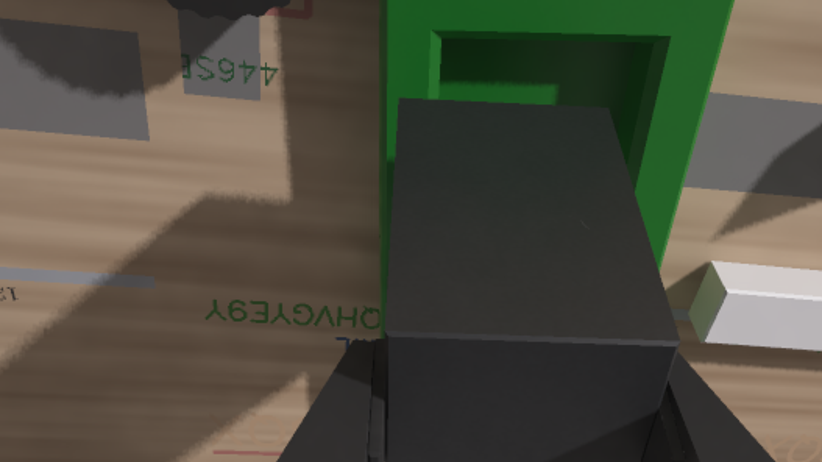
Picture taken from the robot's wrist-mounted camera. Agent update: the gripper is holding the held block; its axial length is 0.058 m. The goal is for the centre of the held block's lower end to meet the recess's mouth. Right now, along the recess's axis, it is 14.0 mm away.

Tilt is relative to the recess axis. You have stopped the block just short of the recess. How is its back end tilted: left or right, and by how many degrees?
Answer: Left, 4°

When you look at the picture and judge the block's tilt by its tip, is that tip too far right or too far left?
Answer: The tip is too far right.

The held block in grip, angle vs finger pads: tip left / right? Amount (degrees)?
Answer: 0°

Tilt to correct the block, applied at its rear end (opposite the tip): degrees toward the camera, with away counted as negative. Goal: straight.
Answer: -2°

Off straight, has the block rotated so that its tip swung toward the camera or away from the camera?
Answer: Away from the camera

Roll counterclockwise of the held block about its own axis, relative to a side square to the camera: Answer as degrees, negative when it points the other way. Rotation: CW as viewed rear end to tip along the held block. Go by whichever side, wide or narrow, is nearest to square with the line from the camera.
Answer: -10
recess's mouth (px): (537, 147)
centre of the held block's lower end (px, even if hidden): (494, 195)
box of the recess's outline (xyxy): [433, 42, 656, 233]
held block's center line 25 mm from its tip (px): (502, 282)
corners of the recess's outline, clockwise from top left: (442, 42), (656, 47), (615, 233), (433, 233)
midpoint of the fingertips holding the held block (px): (512, 371)
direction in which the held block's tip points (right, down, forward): [-0.01, -0.72, 0.69]
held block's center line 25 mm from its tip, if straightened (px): (513, 283)
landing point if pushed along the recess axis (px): (484, 154)
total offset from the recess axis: 9.6 mm
